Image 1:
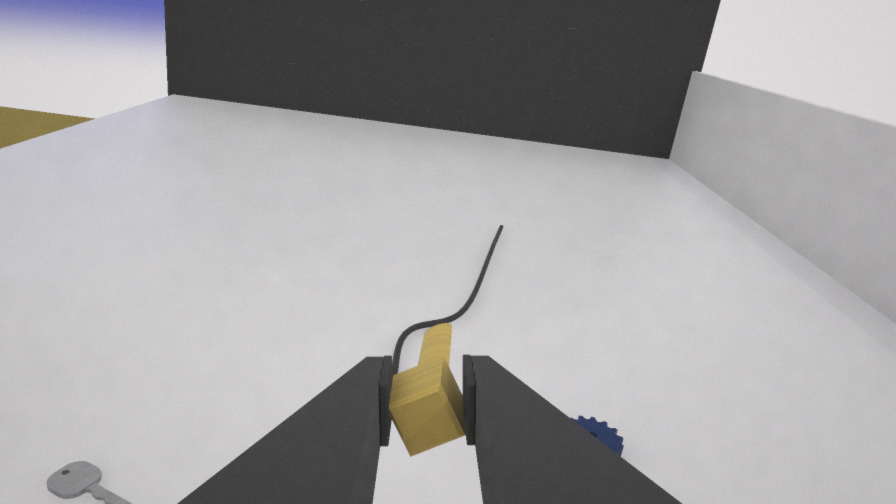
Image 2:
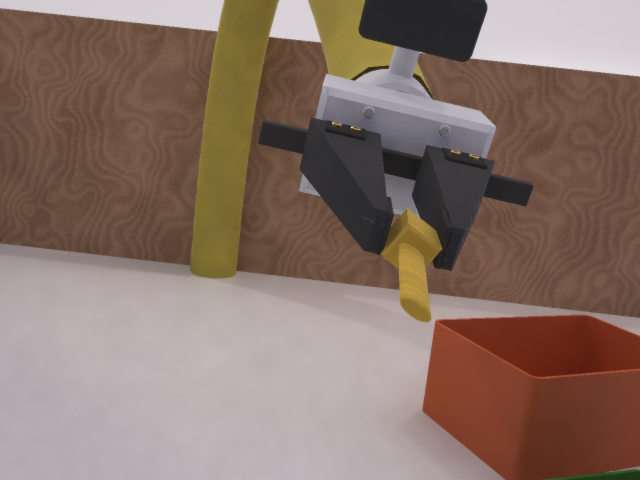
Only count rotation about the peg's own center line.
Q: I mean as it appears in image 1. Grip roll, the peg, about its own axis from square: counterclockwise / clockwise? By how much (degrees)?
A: 24° counterclockwise
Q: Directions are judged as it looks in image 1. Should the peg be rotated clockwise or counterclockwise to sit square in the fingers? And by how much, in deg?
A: 24° clockwise
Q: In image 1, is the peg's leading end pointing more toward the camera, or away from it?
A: away
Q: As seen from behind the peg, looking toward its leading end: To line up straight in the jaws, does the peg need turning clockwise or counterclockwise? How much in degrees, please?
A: 24° clockwise
